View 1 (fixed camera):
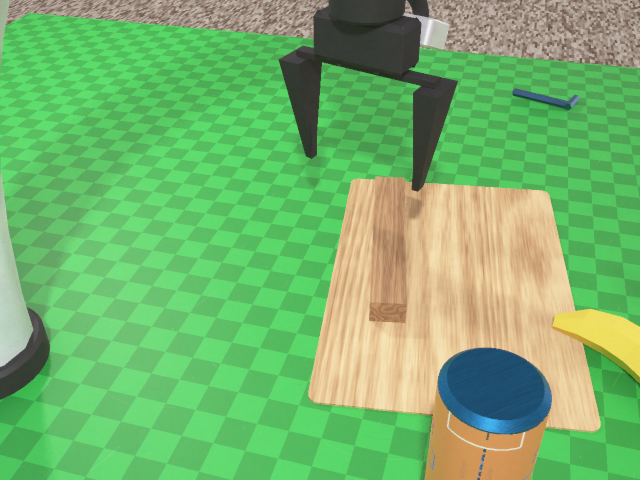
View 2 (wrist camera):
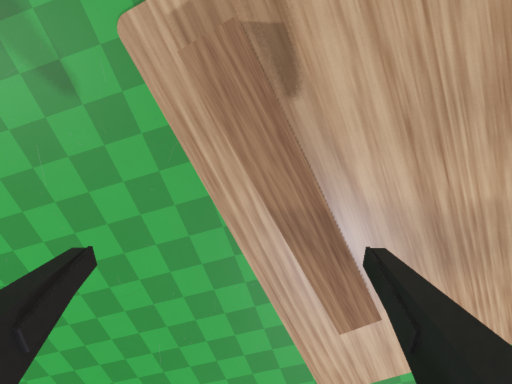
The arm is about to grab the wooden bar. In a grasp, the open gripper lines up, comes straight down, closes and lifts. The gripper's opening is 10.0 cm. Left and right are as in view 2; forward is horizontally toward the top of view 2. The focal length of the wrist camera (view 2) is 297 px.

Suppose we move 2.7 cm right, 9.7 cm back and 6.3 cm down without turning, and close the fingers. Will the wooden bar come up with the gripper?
No.

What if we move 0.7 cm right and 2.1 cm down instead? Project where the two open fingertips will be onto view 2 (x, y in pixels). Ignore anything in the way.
[135, 226] and [364, 227]

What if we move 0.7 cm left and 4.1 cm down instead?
[122, 205] and [322, 206]

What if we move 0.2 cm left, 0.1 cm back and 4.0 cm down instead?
[130, 209] and [332, 210]

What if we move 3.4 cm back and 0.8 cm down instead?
[120, 308] and [346, 308]

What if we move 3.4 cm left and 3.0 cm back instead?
[29, 315] and [270, 316]

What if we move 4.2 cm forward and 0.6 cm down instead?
[77, 141] and [376, 142]
